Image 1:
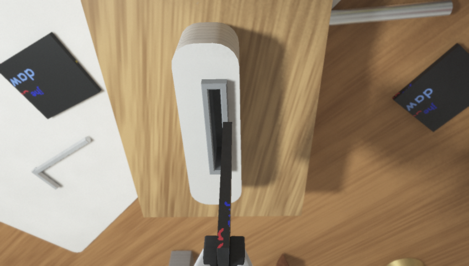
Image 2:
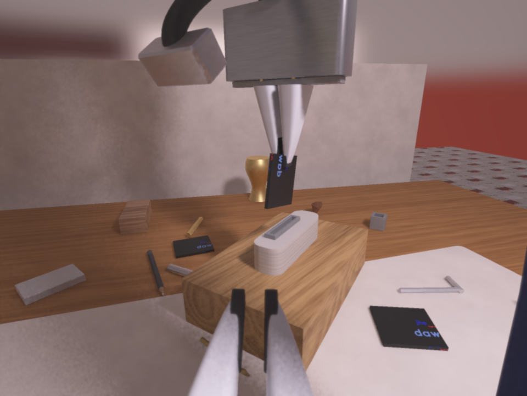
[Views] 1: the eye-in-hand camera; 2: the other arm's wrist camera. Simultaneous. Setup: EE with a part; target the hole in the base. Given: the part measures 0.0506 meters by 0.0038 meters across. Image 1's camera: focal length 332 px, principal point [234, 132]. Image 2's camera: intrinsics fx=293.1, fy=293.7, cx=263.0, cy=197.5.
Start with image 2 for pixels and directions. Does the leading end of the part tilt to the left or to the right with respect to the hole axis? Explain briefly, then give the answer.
Leading end at [278, 206]
30 mm back along its center line: [281, 178]
If it were straight, that would be at [278, 178]
The difference has a component of 2.9 px to the right
At about 0.97 px/mm, that's 2.9 / 0.97 = 3.0 mm
Its rear end leans asin(3.0 / 30) = 6° that way, so its leading end points to the left
Final answer: Left
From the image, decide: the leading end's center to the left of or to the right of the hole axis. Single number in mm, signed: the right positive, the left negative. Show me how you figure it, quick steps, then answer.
Leading end at [278, 206], hole at [283, 224]
Gap along the axis ≈ 19.3 mm
Pushed straight in, it lands at [278, 223]
Its miss has a component of 4.8 px to the left
Scale that way ≈ 0.93 px/mm
Offset = 4.8 / 0.93 = 5.2 mm
Final answer: -5.2
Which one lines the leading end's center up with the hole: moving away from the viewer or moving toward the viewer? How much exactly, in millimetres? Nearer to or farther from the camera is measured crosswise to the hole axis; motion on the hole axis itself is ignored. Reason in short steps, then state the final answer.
Image 2: leading end at [278, 206], hole at [283, 224]
Image 1: leading end at [227, 158], hole at [217, 134]
Let g be the gap along the axis, d the offset away from image 2's camera, and s the offset to the right in image 2
s ≈ -5.2 mm
In image 2 it looks 18.8 mm out along the axis: 0.92 g + 0.4 d = 18.8
In image 1 it looks 5.9 mm across the axis (right is positive): 0.57 d - 0.82 s = 5.9
Solving: g = 19.2 mm, d = 2.9 mm
Final answer: 2.9 mm toward
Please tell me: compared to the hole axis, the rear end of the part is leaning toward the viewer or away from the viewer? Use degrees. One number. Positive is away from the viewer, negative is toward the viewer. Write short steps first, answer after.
If it were straight, the part would be seen about 70° from end-on
It's seen about 80° from end-on
Its rear end leans 80 - 70 = 10° away from the viewer, so its leading end points toward the viewer
Final answer: 10
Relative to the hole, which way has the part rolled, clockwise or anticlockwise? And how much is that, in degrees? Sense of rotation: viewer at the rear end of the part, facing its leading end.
2° clockwise
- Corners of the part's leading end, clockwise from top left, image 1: [223, 121], [232, 121], [231, 187], [224, 187]
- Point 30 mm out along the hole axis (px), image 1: [214, 174]
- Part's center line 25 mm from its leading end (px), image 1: [226, 205]
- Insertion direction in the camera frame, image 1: [0.01, -0.60, 0.80]
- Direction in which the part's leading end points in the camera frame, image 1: [0.01, -0.74, 0.67]
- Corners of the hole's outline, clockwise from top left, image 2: [268, 232], [292, 215], [296, 216], [273, 233]
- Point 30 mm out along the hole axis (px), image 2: [283, 197]
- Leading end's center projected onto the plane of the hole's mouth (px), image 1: [228, 134]
